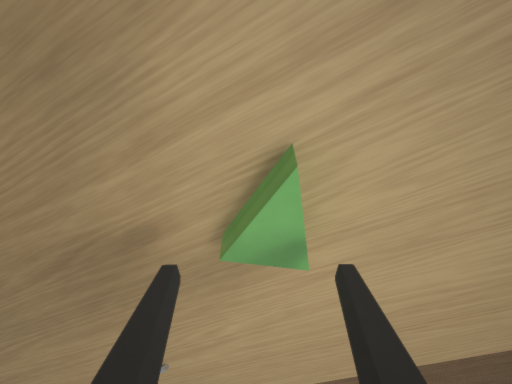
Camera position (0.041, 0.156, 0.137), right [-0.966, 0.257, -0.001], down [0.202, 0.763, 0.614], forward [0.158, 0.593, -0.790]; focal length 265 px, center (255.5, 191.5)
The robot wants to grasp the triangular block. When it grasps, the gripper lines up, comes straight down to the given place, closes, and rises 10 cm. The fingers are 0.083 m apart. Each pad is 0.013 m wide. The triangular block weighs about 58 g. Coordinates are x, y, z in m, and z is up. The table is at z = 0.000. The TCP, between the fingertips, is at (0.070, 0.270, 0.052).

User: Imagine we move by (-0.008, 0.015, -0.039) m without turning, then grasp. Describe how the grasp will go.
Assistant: It's held firmly, and lifts cleanly.

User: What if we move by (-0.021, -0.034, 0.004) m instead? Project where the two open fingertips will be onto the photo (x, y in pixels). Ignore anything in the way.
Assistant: (187, 223) and (383, 222)

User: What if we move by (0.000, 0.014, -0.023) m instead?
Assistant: (197, 253) and (329, 252)
